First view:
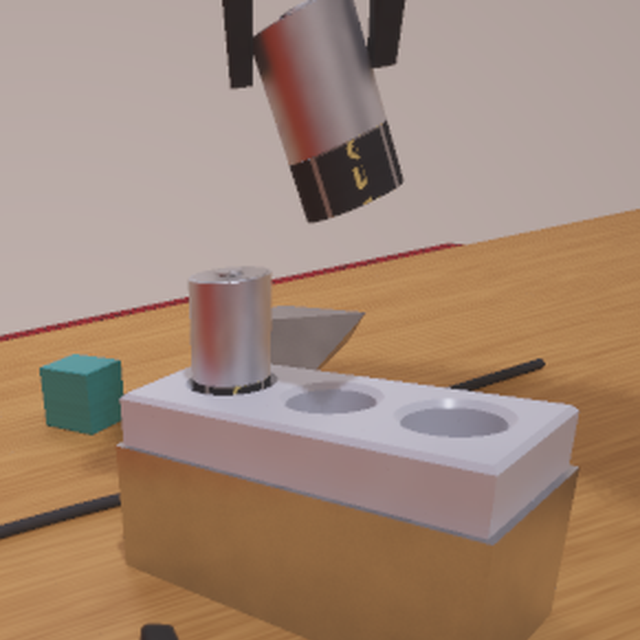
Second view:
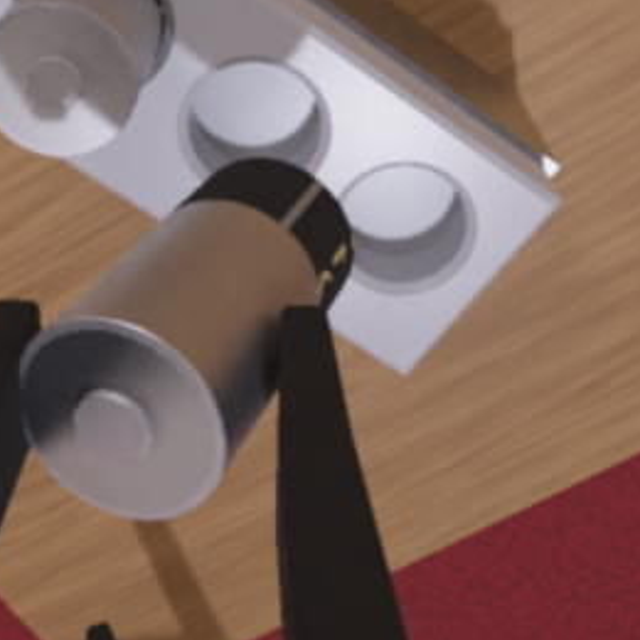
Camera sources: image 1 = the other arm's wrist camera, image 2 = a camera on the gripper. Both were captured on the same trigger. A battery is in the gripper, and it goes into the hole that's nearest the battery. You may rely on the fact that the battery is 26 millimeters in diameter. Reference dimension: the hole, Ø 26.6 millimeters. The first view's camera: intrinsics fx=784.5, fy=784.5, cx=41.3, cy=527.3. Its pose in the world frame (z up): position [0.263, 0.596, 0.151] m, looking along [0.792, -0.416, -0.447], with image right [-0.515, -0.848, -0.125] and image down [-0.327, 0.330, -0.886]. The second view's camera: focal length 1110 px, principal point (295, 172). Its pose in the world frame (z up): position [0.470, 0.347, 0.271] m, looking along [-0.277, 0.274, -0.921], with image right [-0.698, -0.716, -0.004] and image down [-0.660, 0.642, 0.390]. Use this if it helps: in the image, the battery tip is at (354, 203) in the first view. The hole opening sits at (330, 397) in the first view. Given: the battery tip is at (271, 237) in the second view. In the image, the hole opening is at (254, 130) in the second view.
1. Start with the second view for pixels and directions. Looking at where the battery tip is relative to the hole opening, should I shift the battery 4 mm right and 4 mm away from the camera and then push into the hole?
Not yet. That move goes the wrong way. Swing the battery's rear end 19° right, pivoting on its tip. Move the battery 4 mm left and 4 mm away from the camera. Then push it straight in.
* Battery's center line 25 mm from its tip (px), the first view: (327, 111)
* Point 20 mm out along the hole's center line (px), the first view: (333, 332)
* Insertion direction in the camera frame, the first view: [0.13, 0.89, 0.45]
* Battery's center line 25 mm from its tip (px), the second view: (205, 316)
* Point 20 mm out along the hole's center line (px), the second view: (250, 170)
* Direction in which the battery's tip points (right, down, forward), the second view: [0.32, -0.36, 0.88]
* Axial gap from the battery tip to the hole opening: 55 mm
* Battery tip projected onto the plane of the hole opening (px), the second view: (278, 113)
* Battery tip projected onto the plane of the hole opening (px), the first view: (345, 392)
